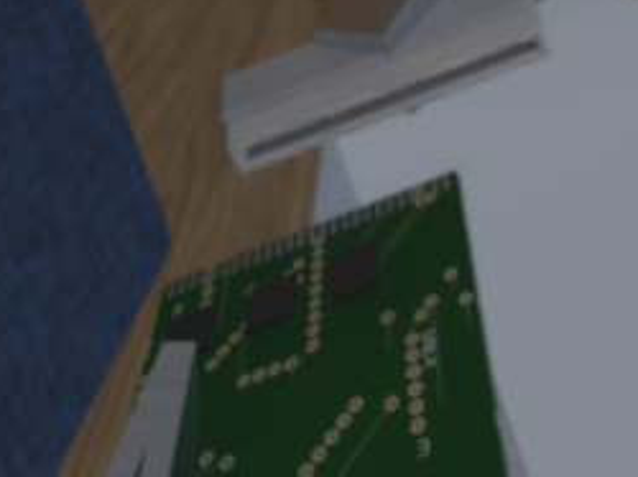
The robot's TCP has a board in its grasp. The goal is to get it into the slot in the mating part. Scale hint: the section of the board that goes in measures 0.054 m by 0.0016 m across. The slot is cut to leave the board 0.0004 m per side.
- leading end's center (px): (309, 230)
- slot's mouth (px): (390, 102)
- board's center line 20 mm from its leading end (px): (302, 330)
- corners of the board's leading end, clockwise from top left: (168, 281), (452, 170), (455, 177), (172, 288)
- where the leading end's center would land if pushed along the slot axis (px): (305, 188)
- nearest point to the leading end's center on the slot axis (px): (400, 139)
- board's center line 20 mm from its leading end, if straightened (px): (317, 324)

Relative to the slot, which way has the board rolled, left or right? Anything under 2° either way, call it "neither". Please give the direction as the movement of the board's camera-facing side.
left

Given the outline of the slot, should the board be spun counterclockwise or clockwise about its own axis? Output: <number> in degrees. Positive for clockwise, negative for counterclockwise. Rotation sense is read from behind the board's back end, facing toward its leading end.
6

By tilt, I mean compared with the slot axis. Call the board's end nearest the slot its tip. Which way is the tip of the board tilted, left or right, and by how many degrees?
Right, 6 degrees

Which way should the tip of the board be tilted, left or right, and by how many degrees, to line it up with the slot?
Left, 6 degrees

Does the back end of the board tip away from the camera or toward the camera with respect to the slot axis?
away

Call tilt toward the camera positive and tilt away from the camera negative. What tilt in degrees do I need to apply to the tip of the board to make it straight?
-2°

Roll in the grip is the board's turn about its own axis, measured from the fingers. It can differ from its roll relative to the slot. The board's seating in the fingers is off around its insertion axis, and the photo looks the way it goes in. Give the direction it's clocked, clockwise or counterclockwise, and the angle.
counterclockwise, 27°

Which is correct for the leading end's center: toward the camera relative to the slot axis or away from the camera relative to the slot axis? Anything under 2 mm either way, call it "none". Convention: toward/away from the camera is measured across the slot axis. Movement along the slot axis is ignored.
away
